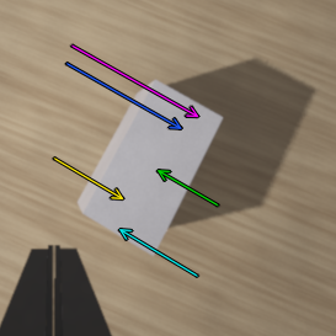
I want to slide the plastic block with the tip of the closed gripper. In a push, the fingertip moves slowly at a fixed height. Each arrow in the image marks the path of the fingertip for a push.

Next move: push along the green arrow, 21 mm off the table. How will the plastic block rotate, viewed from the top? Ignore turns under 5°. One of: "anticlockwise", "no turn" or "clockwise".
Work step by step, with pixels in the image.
The push goes from (217, 205) to (158, 170).
In the image, it goes mostly left.
The center of mass is at (144, 163).
The push's line passes through the center of mass.
Pushing left, through the center of mass, slides it with almost no turn.
Answer: no turn
